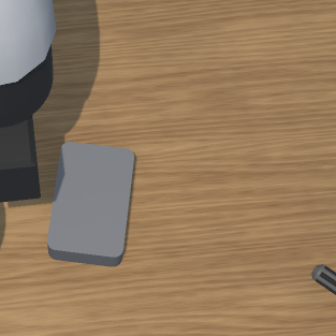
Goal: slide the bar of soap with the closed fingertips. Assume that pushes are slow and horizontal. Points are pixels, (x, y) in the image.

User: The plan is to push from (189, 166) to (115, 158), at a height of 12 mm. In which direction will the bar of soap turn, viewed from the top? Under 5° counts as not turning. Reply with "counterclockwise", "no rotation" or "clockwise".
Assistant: counterclockwise
